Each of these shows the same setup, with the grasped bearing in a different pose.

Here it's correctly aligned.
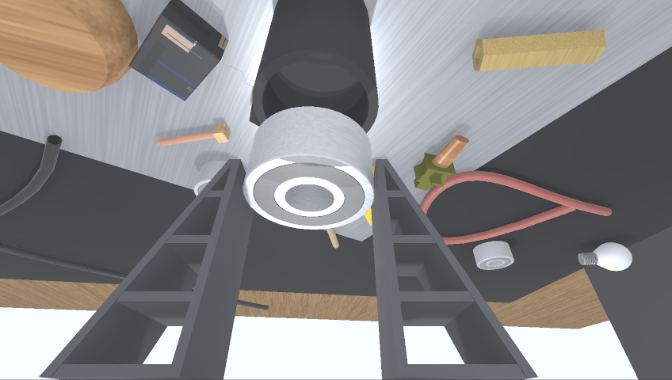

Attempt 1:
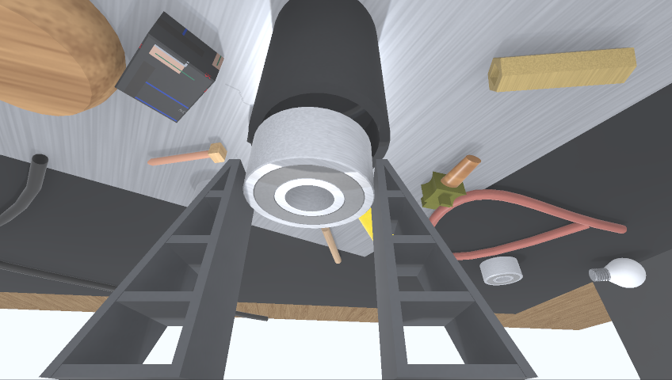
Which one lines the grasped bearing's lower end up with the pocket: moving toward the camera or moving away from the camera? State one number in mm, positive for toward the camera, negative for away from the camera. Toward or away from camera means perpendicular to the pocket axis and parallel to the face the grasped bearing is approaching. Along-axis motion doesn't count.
1.2
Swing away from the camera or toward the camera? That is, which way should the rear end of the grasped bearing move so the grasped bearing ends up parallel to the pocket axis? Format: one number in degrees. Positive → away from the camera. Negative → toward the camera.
-1.8
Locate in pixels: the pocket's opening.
(320, 142)
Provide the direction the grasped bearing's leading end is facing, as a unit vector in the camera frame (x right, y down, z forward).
[0.00, -0.83, 0.56]
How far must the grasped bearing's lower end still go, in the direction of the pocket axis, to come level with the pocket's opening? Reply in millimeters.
3.0 mm

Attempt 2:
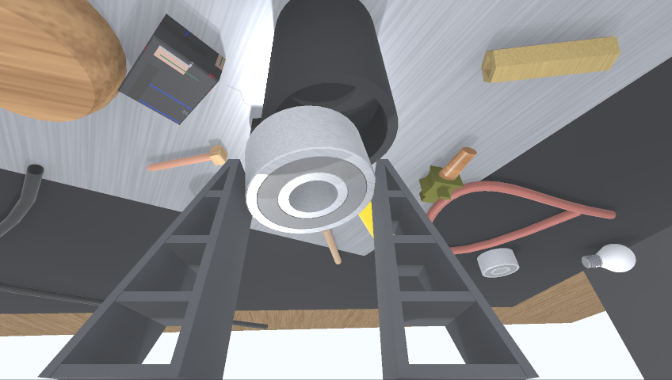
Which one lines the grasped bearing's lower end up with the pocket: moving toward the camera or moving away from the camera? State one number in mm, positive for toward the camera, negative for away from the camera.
2.4
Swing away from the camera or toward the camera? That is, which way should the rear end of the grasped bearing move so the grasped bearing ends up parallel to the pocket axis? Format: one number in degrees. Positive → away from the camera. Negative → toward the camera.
3.5
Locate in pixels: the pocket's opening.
(330, 133)
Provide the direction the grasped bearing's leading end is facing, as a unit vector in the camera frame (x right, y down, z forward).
[-0.20, -0.75, 0.63]
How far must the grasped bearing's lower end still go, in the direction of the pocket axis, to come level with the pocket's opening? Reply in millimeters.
6.9 mm

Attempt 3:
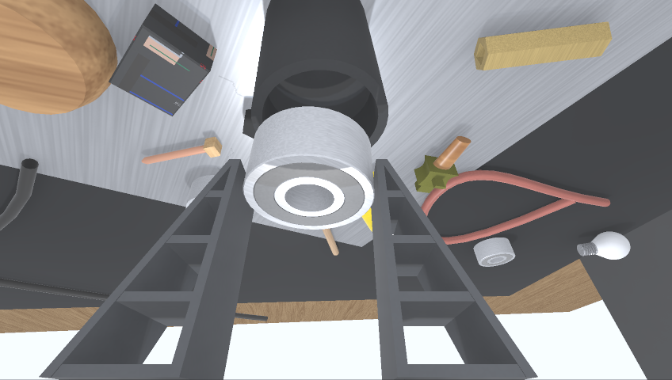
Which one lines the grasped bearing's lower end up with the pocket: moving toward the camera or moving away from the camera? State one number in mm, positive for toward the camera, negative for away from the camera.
3.1
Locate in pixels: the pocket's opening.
(321, 121)
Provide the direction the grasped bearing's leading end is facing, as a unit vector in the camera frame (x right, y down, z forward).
[0.00, -0.81, 0.59]
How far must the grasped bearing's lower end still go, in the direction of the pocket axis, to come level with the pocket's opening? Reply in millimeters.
10.1 mm

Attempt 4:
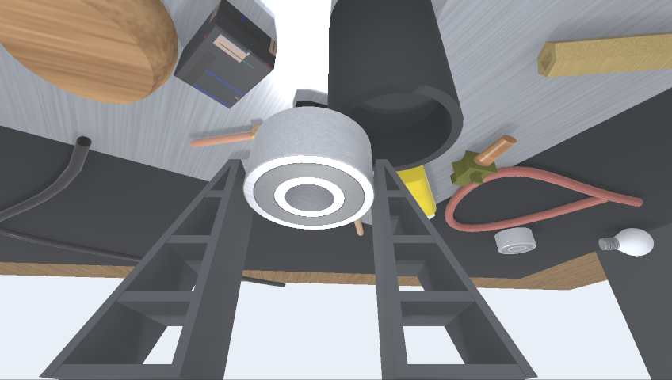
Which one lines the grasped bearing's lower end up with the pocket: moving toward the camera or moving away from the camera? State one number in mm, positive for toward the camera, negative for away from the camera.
-3.3
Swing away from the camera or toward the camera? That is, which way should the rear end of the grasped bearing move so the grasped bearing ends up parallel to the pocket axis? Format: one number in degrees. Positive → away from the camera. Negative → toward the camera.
6.2
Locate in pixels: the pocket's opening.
(393, 136)
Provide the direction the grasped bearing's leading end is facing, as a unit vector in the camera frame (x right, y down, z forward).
[0.00, -0.81, 0.59]
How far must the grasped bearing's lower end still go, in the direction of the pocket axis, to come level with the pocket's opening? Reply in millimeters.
7.7 mm

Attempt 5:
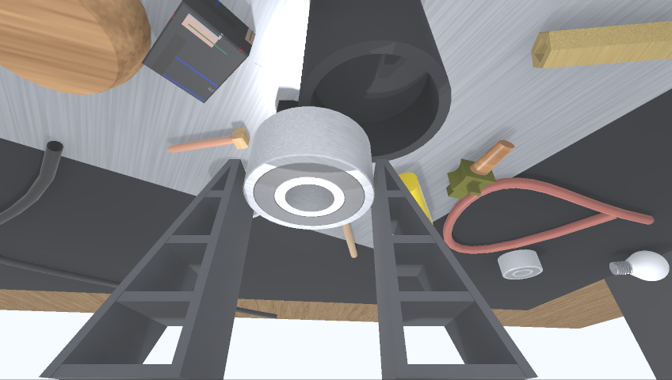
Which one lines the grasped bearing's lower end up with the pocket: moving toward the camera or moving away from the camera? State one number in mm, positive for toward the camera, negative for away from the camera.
10.5
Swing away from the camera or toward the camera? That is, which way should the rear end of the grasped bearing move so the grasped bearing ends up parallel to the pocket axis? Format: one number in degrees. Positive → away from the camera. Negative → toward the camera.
0.0
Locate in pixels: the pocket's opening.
(373, 113)
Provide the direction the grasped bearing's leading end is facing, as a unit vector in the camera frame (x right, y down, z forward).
[-0.01, -0.81, 0.59]
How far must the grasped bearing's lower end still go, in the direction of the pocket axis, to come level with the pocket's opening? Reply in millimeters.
4.8 mm

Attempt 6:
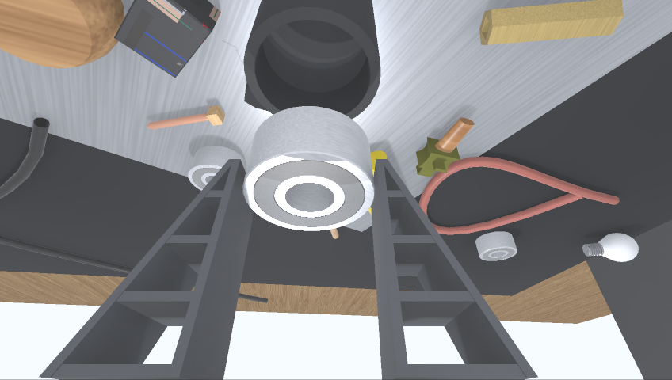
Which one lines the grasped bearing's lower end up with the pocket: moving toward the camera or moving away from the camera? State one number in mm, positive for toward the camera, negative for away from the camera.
10.7
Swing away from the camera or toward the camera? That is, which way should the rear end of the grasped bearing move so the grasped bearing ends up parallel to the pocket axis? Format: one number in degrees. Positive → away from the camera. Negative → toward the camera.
3.1
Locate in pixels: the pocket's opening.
(313, 78)
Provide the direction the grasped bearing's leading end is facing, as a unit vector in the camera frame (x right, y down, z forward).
[-0.02, -0.79, 0.62]
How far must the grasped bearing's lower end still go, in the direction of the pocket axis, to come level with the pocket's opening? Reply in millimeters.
21.5 mm
